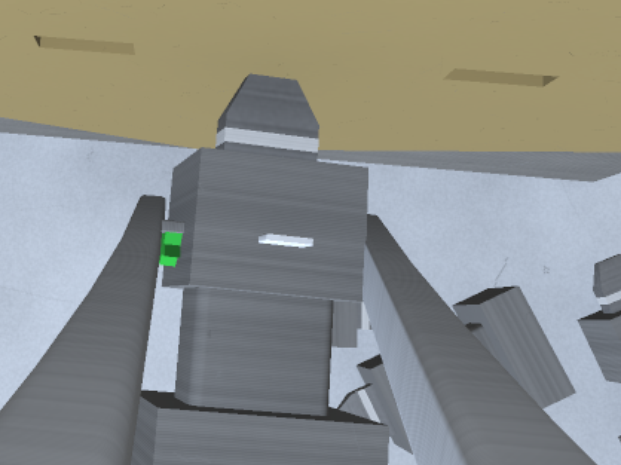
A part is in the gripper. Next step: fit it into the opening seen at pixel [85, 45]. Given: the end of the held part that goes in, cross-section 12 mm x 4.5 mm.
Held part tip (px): (270, 78)
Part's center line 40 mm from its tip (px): (249, 400)
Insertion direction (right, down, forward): [0.09, -0.98, 0.20]
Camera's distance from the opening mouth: 11.3 cm
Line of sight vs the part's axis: 74°
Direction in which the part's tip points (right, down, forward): [0.09, -0.98, 0.20]
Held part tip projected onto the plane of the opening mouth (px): (271, 68)
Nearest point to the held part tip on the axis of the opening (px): (84, 56)
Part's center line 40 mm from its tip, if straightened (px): (249, 400)

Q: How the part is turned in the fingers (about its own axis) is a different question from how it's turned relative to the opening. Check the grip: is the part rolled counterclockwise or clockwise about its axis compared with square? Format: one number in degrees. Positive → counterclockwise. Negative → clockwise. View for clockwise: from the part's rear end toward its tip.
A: -12

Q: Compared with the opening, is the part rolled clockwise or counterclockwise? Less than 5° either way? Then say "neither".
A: Clockwise

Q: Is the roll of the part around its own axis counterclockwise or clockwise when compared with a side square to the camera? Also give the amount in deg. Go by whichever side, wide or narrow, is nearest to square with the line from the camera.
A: Clockwise, 16°

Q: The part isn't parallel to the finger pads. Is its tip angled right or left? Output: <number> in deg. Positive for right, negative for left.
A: 0

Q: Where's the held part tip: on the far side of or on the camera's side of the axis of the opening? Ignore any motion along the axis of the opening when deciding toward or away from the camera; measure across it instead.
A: Far side
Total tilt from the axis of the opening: 0°
